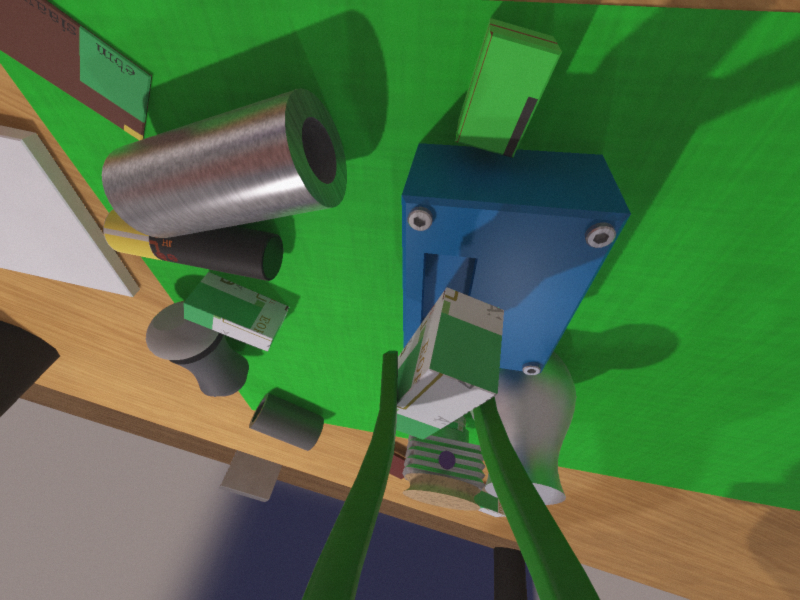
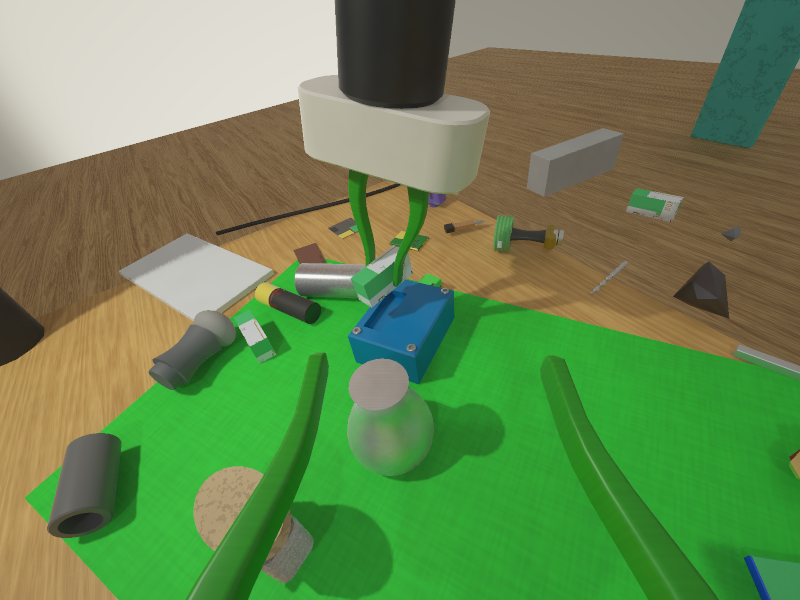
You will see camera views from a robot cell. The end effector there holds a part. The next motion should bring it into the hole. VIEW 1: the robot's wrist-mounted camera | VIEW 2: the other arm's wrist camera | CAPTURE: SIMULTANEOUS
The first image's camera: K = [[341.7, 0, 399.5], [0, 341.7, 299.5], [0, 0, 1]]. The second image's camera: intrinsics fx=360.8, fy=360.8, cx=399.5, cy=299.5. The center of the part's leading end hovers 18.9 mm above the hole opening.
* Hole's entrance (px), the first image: (444, 306)
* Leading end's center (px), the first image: (440, 338)
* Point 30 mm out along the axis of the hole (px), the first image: (435, 383)
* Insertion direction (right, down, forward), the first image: [0.18, -0.73, 0.66]
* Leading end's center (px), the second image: (386, 286)
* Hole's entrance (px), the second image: (385, 309)
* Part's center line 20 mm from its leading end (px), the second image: (380, 267)
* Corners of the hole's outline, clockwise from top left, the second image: (390, 289), (407, 293), (380, 331), (363, 326)
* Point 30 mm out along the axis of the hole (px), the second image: (380, 280)
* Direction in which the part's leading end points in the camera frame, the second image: [0.21, 0.70, 0.68]
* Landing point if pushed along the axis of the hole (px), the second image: (389, 304)
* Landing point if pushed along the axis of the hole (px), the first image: (446, 293)
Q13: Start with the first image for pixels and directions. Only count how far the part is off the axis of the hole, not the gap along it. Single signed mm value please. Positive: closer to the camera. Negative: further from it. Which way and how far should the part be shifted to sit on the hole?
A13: -6.7
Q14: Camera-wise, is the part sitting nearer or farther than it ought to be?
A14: nearer
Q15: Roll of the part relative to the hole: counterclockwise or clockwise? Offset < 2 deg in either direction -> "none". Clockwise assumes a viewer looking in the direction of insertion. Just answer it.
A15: Clockwise
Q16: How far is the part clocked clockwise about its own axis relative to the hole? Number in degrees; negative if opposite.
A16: 19
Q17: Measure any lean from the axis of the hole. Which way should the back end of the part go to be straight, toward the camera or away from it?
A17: Toward the camera, by 4°.
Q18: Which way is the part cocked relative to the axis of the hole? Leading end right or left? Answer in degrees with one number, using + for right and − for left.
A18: 4
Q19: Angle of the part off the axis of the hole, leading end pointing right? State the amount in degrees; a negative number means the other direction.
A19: 4
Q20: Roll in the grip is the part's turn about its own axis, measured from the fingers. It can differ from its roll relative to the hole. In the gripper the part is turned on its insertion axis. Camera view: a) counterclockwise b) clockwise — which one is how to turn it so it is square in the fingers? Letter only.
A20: a
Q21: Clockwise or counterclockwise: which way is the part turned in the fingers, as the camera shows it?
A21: clockwise
